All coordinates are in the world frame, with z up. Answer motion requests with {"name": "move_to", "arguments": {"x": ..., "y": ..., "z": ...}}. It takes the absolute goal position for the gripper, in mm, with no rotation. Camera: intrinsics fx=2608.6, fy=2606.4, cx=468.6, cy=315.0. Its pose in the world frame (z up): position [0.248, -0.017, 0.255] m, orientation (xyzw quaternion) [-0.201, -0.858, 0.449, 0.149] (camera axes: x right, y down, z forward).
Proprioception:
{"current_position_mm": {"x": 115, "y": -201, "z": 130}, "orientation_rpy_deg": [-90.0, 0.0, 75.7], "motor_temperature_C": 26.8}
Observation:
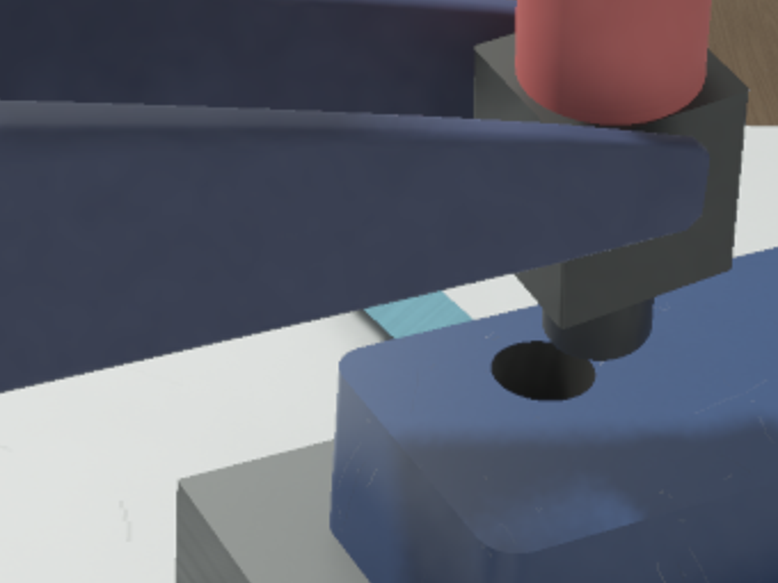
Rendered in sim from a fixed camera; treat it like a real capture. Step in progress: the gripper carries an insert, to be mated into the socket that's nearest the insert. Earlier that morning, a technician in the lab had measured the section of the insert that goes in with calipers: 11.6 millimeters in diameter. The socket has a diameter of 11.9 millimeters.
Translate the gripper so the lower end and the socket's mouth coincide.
{"name": "move_to", "arguments": {"x": 112, "y": -214, "z": 115}}

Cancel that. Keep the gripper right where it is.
{"name": "move_to", "arguments": {"x": 115, "y": -201, "z": 130}}
